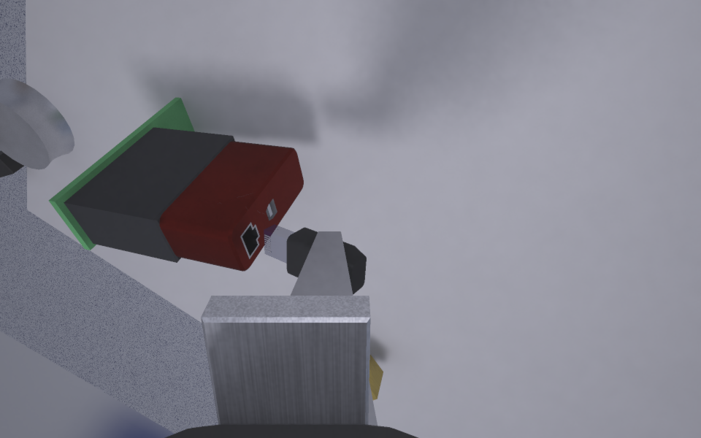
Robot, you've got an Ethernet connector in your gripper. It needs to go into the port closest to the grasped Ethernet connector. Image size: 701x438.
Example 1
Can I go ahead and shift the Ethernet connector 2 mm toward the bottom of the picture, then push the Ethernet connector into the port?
No. Tilt the Ethernet connector's tail end 9.3° toward the top of the picture and 8.8° away from the viewer, pivoting on its tip. Roll it 19.4° anticlockwise, as seen from its tail end. Then make that move, and guide it straight in.
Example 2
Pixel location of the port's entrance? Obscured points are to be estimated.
[250, 240]
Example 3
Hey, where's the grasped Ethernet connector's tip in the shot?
[269, 238]
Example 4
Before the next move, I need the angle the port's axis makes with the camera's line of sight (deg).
58.7°
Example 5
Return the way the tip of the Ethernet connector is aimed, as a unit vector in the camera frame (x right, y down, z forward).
[-0.83, -0.28, 0.48]
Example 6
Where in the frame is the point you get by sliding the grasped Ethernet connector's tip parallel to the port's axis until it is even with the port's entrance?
[251, 235]
